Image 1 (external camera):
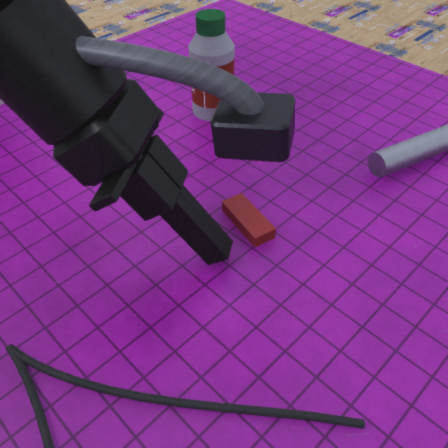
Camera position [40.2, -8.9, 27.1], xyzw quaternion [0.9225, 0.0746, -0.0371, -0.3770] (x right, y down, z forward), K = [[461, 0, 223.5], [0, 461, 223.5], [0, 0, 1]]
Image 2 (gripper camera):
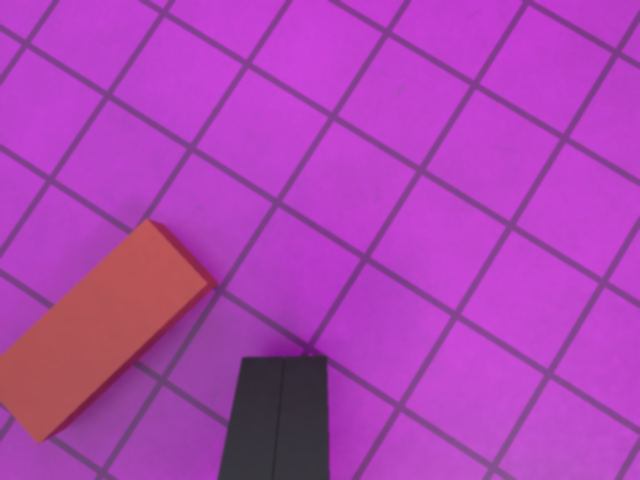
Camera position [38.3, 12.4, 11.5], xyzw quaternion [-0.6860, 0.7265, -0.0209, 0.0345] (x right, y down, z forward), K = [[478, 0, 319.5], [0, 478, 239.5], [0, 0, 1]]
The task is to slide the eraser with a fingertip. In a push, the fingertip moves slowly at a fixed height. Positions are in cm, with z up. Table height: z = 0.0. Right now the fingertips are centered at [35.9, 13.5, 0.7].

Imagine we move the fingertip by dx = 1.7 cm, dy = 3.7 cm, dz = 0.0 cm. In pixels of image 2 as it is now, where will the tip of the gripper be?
[121, 314]

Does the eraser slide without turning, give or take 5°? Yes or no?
No
